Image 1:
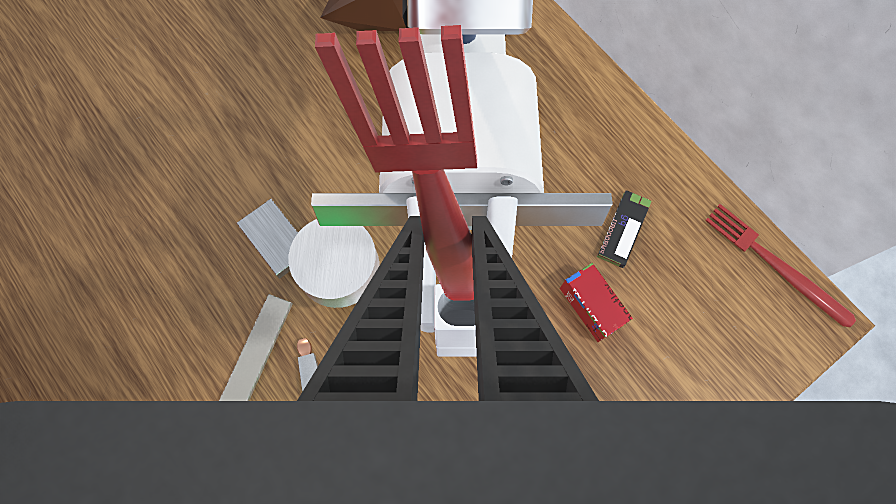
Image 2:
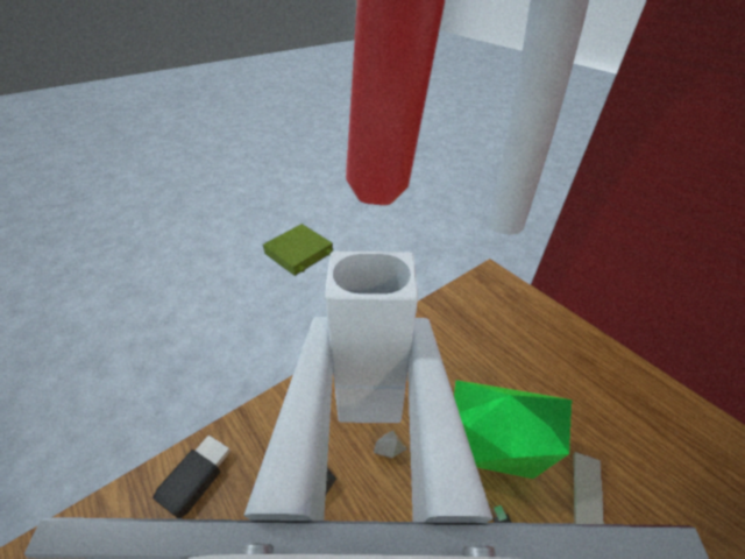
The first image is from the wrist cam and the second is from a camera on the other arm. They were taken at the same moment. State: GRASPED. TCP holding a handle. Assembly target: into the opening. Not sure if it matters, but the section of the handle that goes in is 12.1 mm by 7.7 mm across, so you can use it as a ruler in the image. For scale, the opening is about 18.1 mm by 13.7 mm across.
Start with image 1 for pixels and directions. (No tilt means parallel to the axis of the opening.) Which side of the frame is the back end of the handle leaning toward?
Left
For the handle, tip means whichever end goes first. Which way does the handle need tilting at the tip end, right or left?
Left
